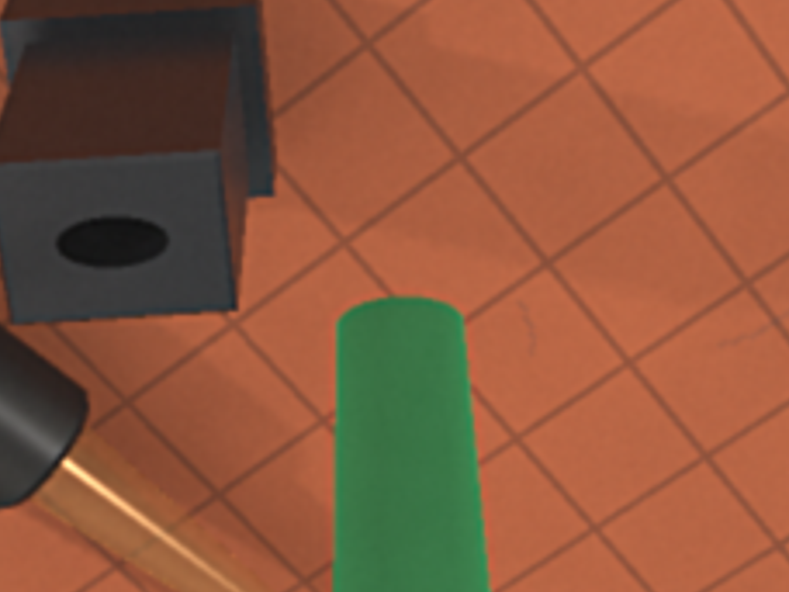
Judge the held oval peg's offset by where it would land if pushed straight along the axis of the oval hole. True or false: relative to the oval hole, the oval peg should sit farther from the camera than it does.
True
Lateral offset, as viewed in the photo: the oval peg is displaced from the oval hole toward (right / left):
Right
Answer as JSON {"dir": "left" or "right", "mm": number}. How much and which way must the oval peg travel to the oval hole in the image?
{"dir": "left", "mm": 20.2}
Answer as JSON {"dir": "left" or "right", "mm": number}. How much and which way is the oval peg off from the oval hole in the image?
{"dir": "right", "mm": 20.2}
